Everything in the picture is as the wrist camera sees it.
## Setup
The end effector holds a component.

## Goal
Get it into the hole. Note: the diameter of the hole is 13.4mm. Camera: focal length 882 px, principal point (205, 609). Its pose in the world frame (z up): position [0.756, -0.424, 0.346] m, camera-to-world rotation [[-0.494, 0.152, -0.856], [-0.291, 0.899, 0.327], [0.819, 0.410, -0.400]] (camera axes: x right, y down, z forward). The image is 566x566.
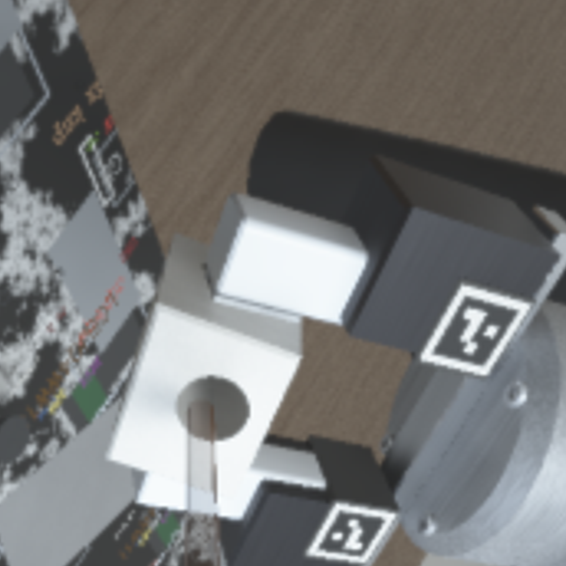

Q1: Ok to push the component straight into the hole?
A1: No. Swing the component's rear end 4° to the left and 6° away from the viewer, pivoting on its tip. Then guide it straight in.
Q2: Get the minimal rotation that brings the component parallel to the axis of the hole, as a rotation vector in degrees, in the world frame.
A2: [-4, 3, 4]
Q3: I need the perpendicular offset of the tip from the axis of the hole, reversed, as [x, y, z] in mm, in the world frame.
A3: [-1.2, -0.1, 1.8]
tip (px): (200, 411)
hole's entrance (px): (212, 409)
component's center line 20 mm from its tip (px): (201, 467)
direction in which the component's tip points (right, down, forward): [-0.01, -0.62, 0.78]
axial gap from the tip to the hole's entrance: 1.8 mm
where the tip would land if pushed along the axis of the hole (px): (201, 406)
